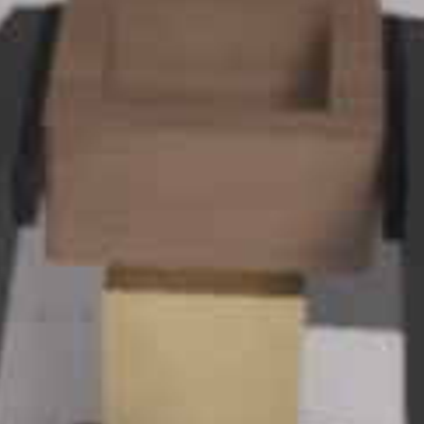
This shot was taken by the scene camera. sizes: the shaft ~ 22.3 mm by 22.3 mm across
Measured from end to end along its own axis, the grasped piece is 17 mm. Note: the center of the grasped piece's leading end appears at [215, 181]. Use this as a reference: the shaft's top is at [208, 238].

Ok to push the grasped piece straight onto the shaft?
Yes. It's lined up and straight, so slide it straight on.
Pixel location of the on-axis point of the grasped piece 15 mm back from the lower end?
[218, 64]
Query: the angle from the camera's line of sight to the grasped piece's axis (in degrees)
57.2 degrees
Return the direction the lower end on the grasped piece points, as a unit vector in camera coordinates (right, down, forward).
[0.01, 0.80, 0.60]
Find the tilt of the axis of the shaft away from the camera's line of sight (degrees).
56.2 degrees
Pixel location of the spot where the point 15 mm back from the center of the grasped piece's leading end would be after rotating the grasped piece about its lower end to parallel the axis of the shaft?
[218, 64]
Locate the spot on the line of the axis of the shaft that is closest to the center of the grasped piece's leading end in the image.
[209, 180]
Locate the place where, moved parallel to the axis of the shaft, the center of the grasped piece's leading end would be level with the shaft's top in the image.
[213, 239]
